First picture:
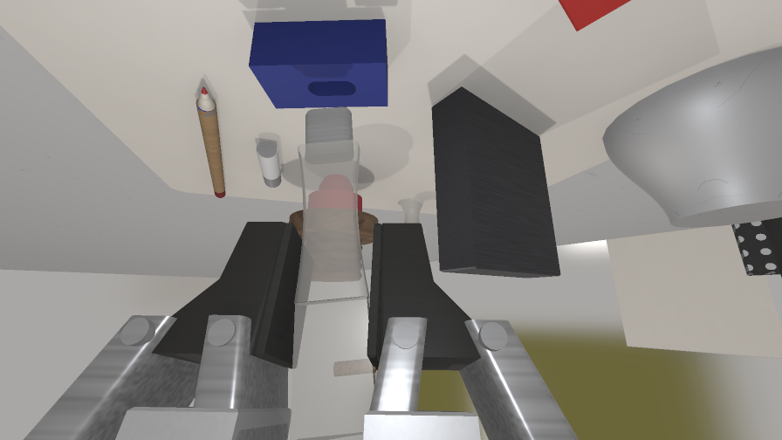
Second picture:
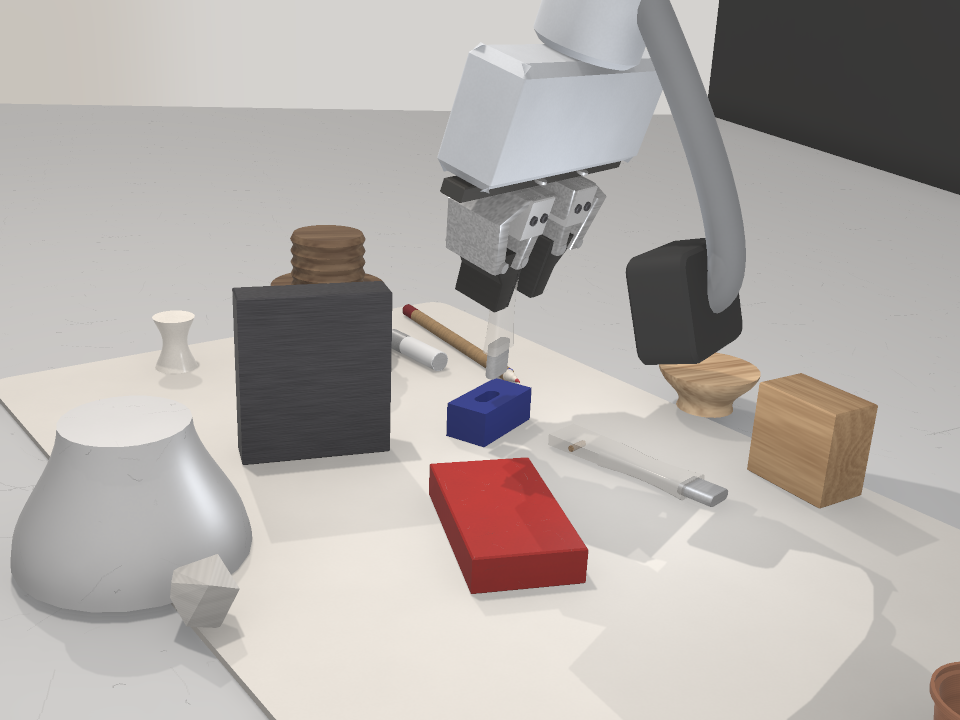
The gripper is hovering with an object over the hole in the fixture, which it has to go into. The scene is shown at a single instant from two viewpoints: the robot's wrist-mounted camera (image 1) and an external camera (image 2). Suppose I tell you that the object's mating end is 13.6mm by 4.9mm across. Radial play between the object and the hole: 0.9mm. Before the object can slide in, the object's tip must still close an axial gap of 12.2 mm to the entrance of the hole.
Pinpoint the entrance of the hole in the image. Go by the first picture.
(332, 88)
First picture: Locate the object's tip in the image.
(328, 113)
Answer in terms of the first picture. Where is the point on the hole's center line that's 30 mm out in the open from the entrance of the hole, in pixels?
(327, 174)
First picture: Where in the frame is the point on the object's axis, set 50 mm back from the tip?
(332, 282)
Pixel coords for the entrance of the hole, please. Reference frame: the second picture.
(487, 396)
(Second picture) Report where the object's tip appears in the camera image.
(496, 373)
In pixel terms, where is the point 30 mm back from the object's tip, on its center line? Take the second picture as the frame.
(501, 312)
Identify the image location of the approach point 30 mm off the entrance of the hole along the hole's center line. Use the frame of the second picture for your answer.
(490, 333)
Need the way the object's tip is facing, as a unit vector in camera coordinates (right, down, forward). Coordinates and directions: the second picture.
[-0.07, 0.89, 0.46]
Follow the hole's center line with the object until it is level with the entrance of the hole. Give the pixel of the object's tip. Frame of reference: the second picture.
(494, 399)
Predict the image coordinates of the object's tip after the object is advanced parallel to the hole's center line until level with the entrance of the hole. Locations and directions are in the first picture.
(330, 78)
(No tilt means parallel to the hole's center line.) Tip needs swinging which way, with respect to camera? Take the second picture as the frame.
Toward the camera.
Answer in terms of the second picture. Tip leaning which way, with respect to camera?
Away from the camera.
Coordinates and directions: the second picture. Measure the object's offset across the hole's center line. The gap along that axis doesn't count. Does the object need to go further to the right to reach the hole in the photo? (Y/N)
N
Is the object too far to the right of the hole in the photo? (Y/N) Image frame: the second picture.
Y
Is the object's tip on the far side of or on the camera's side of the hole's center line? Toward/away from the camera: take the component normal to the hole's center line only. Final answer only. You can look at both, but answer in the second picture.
Camera's side
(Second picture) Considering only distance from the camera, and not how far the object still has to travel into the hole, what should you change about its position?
Move it farther from the camera
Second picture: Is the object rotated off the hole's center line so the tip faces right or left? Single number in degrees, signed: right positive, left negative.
-2
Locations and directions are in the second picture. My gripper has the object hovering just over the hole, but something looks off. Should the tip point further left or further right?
Further right.
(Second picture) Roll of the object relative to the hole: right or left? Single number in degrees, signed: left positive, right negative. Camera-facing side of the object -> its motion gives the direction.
1
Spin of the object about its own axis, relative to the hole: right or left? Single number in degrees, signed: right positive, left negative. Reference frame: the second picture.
-1
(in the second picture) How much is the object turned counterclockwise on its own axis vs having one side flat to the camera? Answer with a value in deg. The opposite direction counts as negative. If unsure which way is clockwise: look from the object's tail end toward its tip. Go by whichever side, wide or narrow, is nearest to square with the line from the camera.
-31
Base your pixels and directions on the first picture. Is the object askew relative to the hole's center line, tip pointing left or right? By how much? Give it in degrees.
Left, 3 degrees
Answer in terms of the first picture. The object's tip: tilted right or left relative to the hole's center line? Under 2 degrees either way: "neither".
Left
